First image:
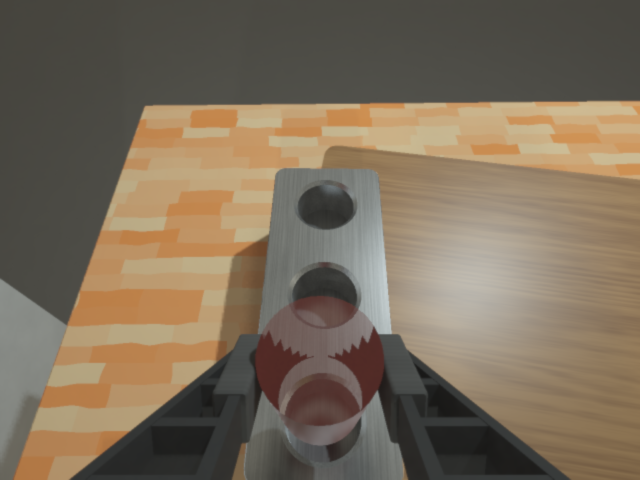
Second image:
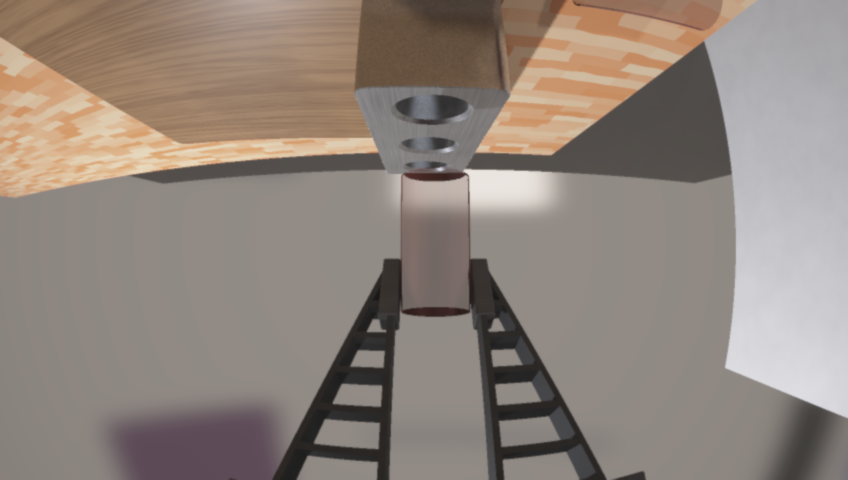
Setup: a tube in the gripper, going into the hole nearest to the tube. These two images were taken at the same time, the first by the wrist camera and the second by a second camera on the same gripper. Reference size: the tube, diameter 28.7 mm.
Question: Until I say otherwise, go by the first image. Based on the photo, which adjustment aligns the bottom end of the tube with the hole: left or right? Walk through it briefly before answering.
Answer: Leading end at (320, 399), hole at (322, 417)
Gap along the axis ≈ 28.3 mm
Pushed straight in, it lands at (320, 414)
Its miss has a component of 2.6 px left
Scale that way ≈ 2.47 px/mm
Offset = 2.6 / 2.47 = 1.1 mm
So: Right
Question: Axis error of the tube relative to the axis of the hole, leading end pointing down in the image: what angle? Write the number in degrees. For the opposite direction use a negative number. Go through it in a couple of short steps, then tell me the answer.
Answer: Leading end at (320, 399)
50 mm back along its center line: (319, 363)
If it were straight, that would be at (320, 353)
The difference has a component of 9.6 px down in the image
At about 4.16 px/mm, that's 9.6 / 4.16 = 2.3 mm
Its rear end leans asin(2.3 / 50) = 3° that way, so its leading end points up in the image
So: -3
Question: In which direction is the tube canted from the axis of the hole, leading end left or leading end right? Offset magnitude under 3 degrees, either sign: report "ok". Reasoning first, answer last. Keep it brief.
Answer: Leading end at (320, 399)
50 mm back along its center line: (319, 363)
If it were straight, that would be at (320, 353)
The difference has a component of 0.6 px left
At about 4.17 px/mm, that's 0.6 / 4.17 = 0.1 mm
Its rear end leans asin(0.1 / 50) = 0° that way
So: ok
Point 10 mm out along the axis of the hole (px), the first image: (323, 412)
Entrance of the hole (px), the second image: (432, 111)
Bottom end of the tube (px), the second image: (435, 174)
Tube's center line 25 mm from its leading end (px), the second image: (435, 234)
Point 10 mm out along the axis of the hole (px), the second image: (432, 132)
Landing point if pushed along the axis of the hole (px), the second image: (434, 112)
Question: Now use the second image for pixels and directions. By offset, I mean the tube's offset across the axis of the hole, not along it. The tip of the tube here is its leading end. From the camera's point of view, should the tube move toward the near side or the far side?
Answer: Toward the near side.
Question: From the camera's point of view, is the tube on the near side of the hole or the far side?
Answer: The far side.
